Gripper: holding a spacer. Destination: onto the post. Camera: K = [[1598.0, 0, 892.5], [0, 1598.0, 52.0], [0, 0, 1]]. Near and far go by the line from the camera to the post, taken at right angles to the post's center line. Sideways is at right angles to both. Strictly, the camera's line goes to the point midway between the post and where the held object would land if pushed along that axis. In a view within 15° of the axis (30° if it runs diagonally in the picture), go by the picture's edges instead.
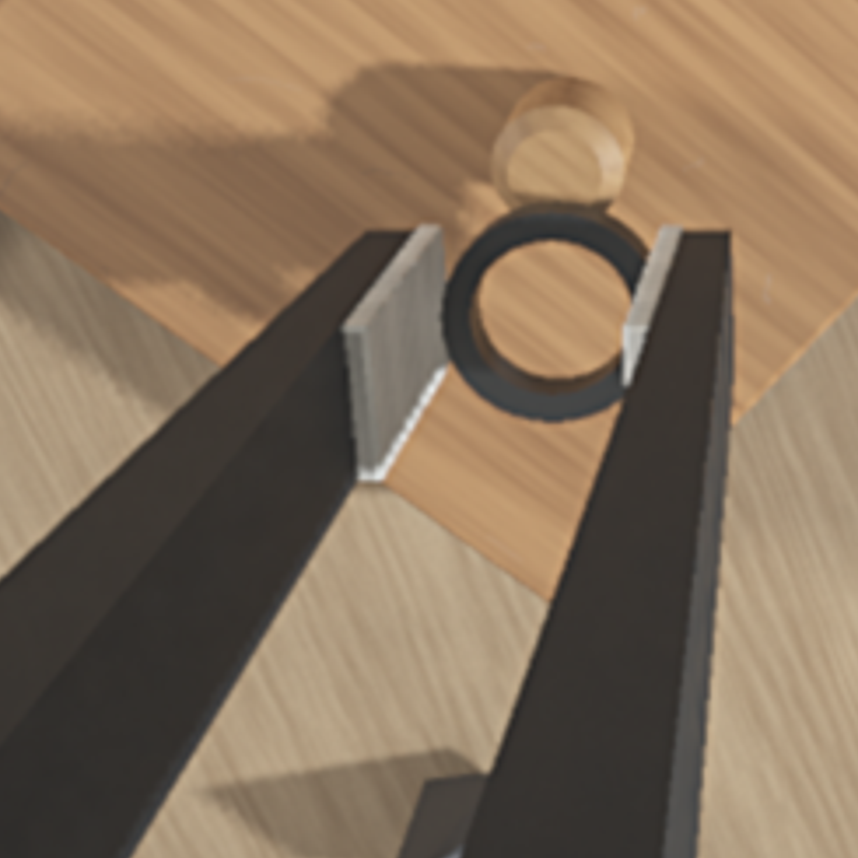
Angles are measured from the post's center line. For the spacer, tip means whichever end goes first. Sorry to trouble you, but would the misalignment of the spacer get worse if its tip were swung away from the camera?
Yes
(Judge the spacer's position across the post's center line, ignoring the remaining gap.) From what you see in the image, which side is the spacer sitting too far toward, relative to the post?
The right
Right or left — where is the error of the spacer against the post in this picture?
Right
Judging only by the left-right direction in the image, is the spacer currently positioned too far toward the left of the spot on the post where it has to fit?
No
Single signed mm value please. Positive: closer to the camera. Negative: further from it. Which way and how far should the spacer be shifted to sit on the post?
12
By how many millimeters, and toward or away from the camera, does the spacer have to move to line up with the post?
12 mm toward the camera.
